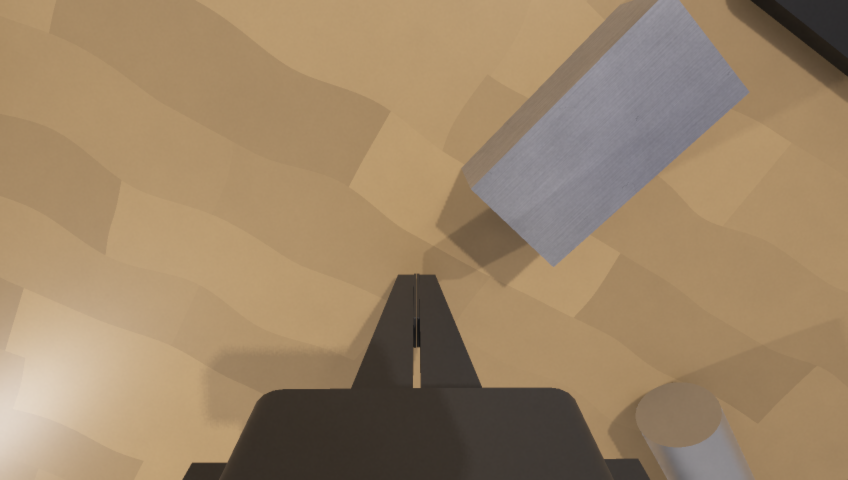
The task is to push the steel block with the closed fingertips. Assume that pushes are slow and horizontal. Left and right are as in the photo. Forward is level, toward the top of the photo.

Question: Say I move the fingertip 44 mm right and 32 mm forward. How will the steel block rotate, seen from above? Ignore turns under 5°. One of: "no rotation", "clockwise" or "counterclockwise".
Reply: counterclockwise

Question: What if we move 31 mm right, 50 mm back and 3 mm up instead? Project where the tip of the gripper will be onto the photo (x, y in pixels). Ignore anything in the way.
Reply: (492, 399)
